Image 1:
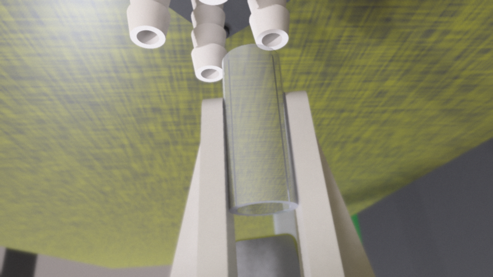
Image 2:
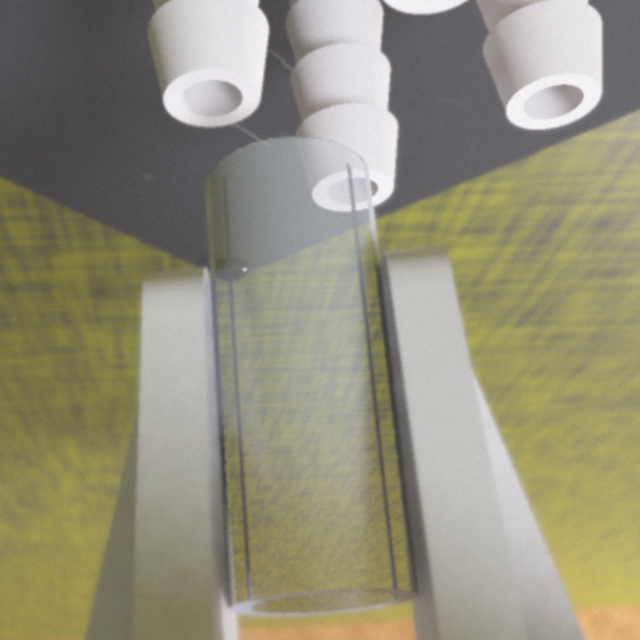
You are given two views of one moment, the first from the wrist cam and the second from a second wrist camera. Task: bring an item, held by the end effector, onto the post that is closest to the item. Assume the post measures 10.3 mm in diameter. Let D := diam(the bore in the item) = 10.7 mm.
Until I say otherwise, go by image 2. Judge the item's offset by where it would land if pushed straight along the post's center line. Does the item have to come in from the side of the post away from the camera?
Yes
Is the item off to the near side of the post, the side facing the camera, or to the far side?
far
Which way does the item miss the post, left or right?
right
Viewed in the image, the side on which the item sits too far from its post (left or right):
Right
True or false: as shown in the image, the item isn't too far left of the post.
True
